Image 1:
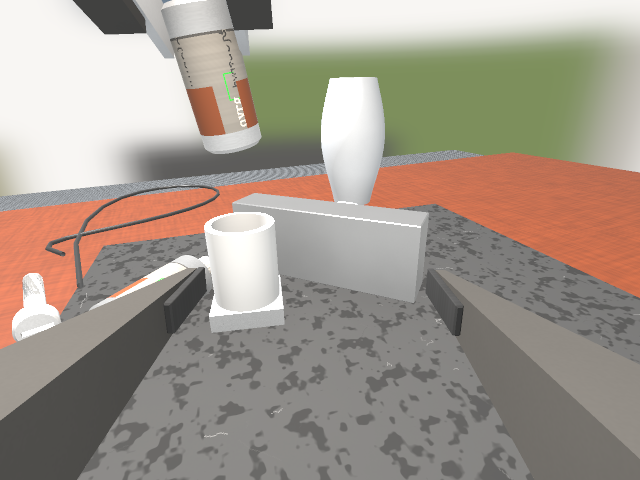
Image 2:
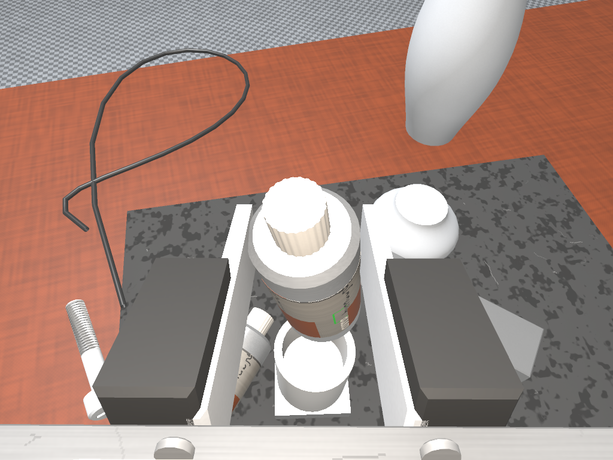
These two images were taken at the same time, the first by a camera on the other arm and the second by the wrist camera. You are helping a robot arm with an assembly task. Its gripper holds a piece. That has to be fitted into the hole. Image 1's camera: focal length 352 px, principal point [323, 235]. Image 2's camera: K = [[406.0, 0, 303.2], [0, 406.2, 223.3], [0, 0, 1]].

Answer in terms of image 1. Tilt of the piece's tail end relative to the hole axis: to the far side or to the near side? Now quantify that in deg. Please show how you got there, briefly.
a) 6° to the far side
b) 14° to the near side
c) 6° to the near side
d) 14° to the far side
If it were straight, the piece would be seen about 83° from end-on
It's seen about 77° from end-on
Its tail end leans 83 - 77 = 6° to the near side, so its bottom points to the far side
Answer: c
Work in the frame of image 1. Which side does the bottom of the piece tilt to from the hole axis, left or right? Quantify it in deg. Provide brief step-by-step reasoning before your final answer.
Bottom at [234, 146]
50 mm back along its center line: [202, 28]
If it were straight, that would be at [221, 28]
The difference has a component of 19.3 px left
At about 2.44 px/mm, that's 19.3 / 2.44 = 7.9 mm
Its tail end leans asin(7.9 / 50) = 9° that way, so its bottom points right
Answer: 9° right
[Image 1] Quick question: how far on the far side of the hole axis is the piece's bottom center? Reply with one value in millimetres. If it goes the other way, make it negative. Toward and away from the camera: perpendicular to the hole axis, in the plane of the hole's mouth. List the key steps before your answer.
Image 1: bottom at [234, 146], hole at [239, 222]
Image 2: bottom at [322, 304], hole at [314, 348]
Let g be the gap along the axis, d the offset away from image 1's camera, and s the offset to the right in image 1
s ≈ 1.7 mm
In image 1 it looks 37.3 mm out along the axis: 0.94 g + 0.33 d = 37.3
In image 2 it looks 15.6 mm out along the axis: 0.31 g + 0.92 d + 0.26 s = 15.6
Solving: g = 38.4 mm, d = 3.5 mm
Answer: 3.5
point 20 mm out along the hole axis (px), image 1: [235, 184]
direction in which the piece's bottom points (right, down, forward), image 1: [0.15, 0.86, 0.50]
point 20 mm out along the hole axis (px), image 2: [317, 332]
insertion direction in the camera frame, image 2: [-0.02, 0.57, 0.82]
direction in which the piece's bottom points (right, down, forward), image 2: [0.12, 0.47, 0.88]
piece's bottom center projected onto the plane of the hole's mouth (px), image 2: [317, 340]
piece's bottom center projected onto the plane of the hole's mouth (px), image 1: [242, 219]
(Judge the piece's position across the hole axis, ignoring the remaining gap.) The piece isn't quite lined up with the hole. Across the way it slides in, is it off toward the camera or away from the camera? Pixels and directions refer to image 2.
away
